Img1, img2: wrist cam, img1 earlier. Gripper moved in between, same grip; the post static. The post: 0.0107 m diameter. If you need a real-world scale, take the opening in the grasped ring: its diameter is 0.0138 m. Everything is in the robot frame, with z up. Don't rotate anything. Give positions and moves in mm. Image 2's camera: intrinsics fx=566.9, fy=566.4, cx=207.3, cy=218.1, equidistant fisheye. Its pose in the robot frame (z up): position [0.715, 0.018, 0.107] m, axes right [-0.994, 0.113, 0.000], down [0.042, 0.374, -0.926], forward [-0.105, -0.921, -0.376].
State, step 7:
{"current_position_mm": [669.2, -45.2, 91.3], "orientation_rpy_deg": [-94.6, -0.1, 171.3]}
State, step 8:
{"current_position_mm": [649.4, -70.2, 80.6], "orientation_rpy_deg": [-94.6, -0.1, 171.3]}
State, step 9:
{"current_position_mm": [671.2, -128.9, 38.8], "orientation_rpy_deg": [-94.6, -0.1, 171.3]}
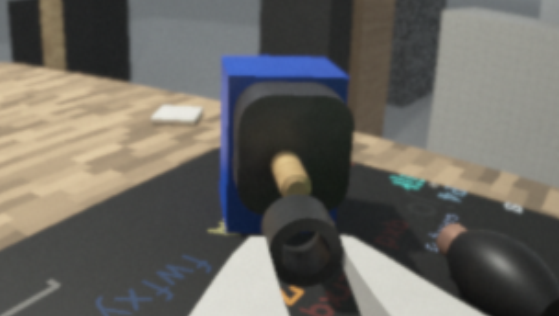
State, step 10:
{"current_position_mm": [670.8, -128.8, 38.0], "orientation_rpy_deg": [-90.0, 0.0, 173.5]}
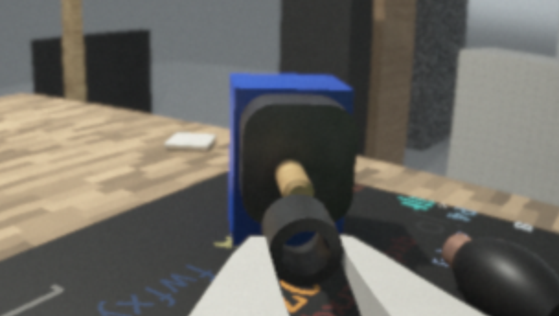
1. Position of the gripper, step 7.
[669.2, -45.2, 91.3]
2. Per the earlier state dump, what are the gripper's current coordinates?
[670.8, -128.8, 38.0]
